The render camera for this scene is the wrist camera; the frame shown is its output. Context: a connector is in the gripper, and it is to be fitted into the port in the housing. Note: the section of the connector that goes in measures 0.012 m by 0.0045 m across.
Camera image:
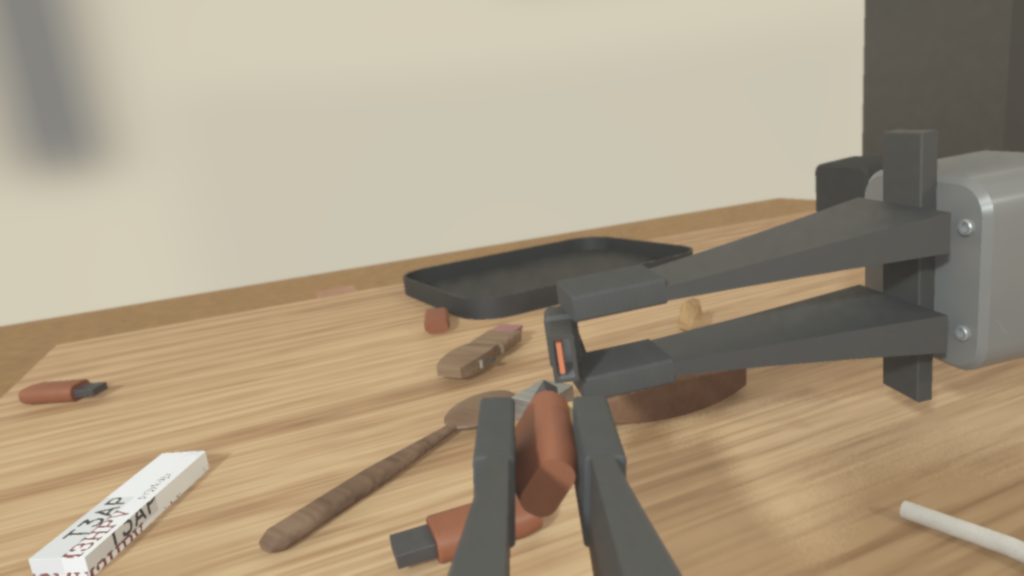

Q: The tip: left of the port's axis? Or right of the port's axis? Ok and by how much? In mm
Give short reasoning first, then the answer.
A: Tip at [539, 400], port at [563, 359]
Gap along the axis ≈ 10.2 mm
Pushed straight in, it lands at [540, 384]
Its miss has a component of 22.5 px left
Scale that way ≈ 3.41 px/mm
Offset = 22.5 / 3.41 = 6.6 mm
Answer: Left, 6.6 mm
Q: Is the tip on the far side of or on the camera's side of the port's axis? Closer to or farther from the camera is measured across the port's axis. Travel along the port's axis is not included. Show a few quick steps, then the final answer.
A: Tip at [539, 400], port at [563, 359]
Gap along the axis ≈ 10.2 mm
Pushed straight in, it lands at [540, 384]
Its miss has a component of 26.2 px away from the camera
Scale that way ≈ 3.13 px/mm
Offset = 26.2 / 3.13 = 8.4 mm
Answer: Far side
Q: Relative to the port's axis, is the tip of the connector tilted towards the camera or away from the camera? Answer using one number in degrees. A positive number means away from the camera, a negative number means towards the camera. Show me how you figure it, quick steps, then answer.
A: Tip at [539, 400]
30 mm back along its center line: [544, 453]
If it were straight, that would be at [536, 457]
The difference has a component of 4.4 px towards the camera
At about 3.74 px/mm, that's 4.4 / 3.74 = 1.2 mm
Its rear end leans asin(1.2 / 30) = 2° that way, so its tip points away from the camera
Answer: 2
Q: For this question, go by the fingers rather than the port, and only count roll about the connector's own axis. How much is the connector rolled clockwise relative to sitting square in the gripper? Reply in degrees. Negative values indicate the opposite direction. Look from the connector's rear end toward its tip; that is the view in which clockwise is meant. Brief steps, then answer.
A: Across its tip, its midline runs from [533, 396] to [546, 403]
Square in the fingers, that would run from [531, 400] to [547, 400]
So it's rolled about 30° clockwise
Answer: 30
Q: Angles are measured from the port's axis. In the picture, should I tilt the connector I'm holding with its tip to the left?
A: No
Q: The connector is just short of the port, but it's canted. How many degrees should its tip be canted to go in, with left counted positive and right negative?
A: -3°
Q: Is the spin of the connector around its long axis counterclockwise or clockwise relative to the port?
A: Clockwise
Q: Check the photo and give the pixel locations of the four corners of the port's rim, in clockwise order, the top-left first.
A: [552, 340], [569, 338], [574, 377], [558, 379]
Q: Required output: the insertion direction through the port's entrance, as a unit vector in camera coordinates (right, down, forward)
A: [0.06, -0.28, 0.96]
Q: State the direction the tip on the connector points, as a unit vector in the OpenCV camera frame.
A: [0.01, -0.25, 0.97]
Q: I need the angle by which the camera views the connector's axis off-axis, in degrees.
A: 24 degrees
